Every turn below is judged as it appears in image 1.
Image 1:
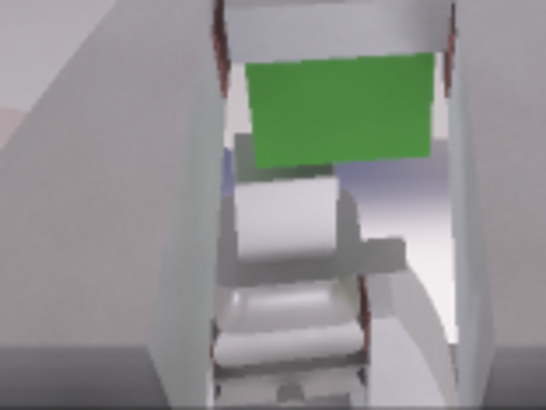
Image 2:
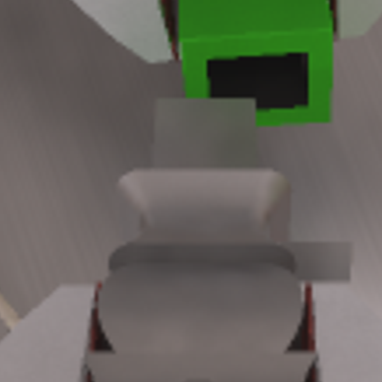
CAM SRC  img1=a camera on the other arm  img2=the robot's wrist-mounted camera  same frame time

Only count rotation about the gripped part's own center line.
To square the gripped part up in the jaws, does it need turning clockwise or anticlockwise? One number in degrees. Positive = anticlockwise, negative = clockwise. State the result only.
0
